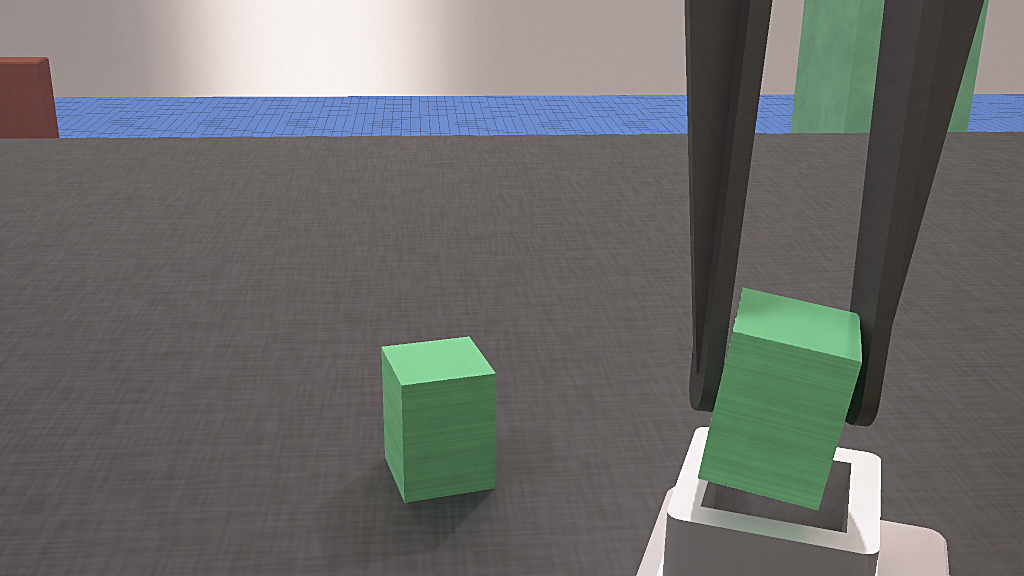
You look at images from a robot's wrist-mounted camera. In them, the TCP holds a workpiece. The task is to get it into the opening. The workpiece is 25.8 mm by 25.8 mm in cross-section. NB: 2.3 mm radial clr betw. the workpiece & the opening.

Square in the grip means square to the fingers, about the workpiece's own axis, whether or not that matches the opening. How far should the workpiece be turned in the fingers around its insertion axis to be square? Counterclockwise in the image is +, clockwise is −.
17°
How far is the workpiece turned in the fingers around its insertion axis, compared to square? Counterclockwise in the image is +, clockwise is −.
-17°
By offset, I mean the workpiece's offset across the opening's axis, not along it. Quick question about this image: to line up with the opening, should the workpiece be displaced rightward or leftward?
It should be displaced rightward.
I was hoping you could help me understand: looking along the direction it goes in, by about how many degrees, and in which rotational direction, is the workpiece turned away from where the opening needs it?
3° counterclockwise
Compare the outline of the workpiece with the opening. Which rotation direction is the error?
Counterclockwise
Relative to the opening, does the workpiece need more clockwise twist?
Yes.
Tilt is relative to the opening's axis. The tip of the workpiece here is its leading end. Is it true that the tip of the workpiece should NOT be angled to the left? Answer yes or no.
yes
